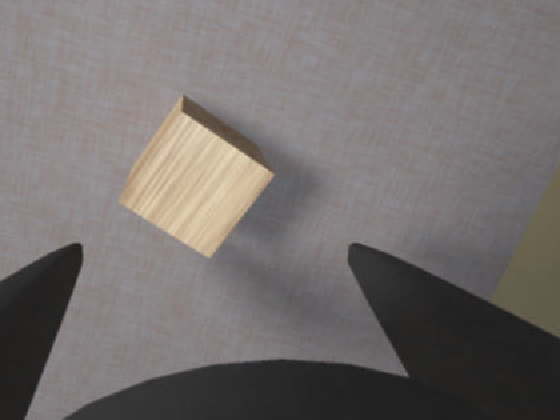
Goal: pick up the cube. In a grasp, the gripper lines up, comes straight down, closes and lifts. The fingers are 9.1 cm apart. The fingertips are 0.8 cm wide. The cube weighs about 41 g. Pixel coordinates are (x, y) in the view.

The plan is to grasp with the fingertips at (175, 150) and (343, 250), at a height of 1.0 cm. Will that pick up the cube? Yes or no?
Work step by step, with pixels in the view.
Way in: a finger hits the cube at (175, 166).
Answer: No
